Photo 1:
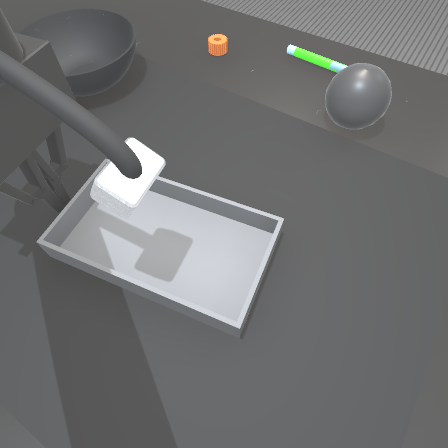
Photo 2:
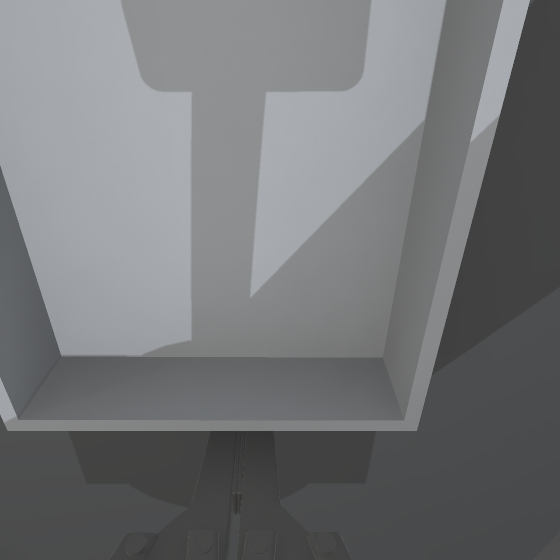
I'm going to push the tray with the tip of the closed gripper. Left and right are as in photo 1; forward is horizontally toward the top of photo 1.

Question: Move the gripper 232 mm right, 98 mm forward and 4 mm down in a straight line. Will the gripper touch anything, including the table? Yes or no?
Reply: Yes
